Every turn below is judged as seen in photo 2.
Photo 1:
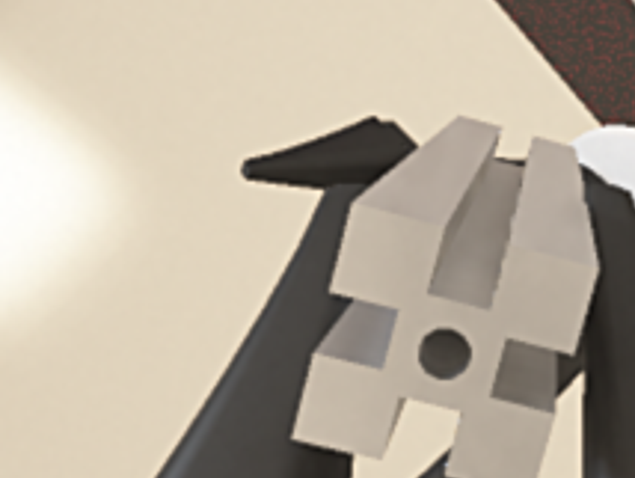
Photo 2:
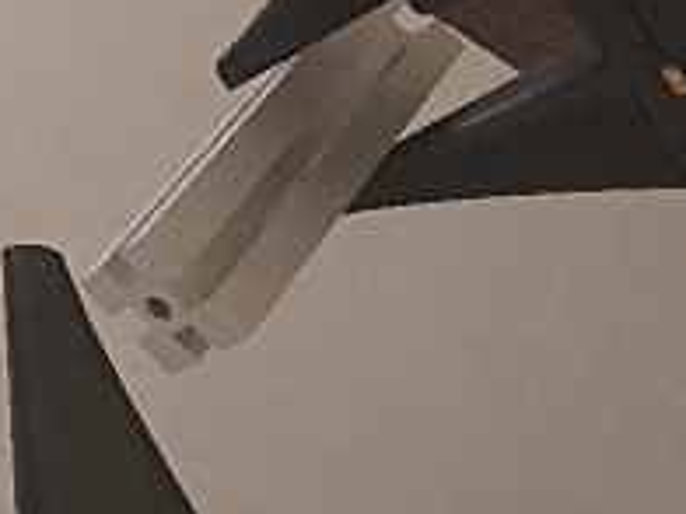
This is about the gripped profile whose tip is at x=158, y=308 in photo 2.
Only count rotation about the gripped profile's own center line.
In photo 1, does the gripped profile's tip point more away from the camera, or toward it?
Away
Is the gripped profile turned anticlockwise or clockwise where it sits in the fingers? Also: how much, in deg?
Anticlockwise, 16°
